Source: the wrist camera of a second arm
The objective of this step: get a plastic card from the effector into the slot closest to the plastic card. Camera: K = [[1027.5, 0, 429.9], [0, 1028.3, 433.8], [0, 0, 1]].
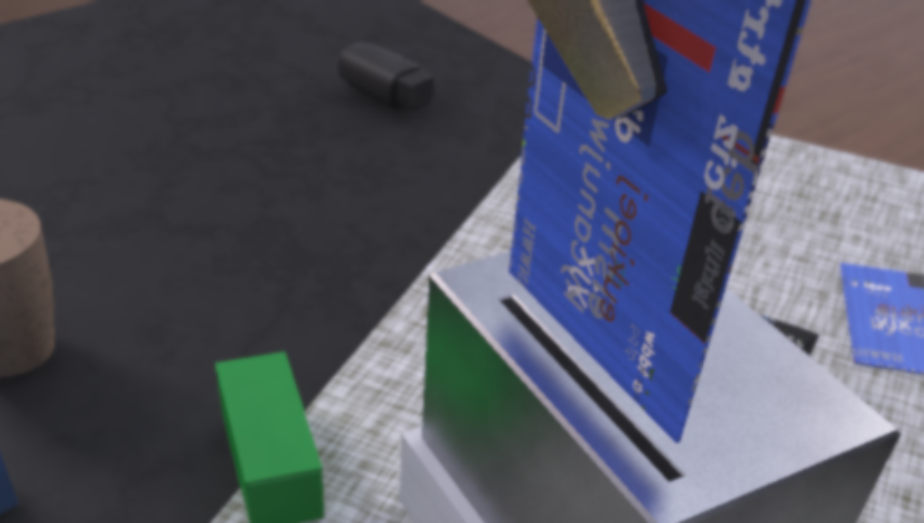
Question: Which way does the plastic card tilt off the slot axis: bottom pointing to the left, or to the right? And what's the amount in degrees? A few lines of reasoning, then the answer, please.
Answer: Bottom at (586, 350)
50 mm back along its center line: (635, 93)
If it were straight, that would be at (635, 93)
The difference has a component of 0.1 px to the right
At about 6.74 px/mm, that's 0.1 / 6.74 = 0.0 mm
Its top leans asin(0.0 / 50) = 0° that way
So: 0°
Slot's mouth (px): (583, 379)
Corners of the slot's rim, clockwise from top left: (499, 299), (512, 295), (683, 474), (669, 480)
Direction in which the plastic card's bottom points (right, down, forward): [-0.04, 0.71, 0.70]
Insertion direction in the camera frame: [-0.04, 0.71, 0.70]
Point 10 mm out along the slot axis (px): (591, 337)
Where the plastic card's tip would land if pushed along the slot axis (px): (581, 376)
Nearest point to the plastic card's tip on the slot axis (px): (588, 353)
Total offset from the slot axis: 1.0 mm
